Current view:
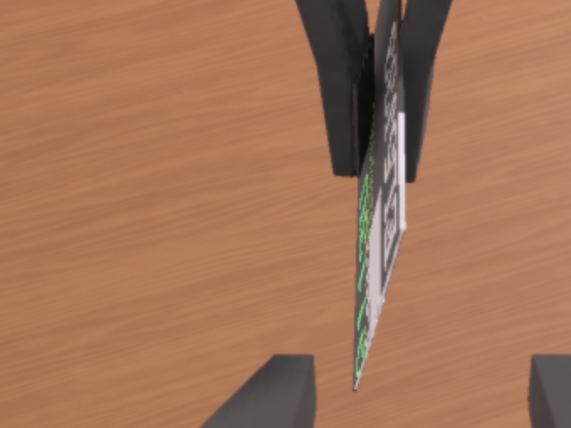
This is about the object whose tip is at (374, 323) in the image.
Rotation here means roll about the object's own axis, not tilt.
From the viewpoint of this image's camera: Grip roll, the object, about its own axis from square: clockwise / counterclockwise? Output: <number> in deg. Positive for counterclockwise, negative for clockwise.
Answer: -11
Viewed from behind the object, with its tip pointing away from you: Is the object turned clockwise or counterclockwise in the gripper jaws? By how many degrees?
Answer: Counterclockwise, 11°
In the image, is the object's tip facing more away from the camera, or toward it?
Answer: Toward
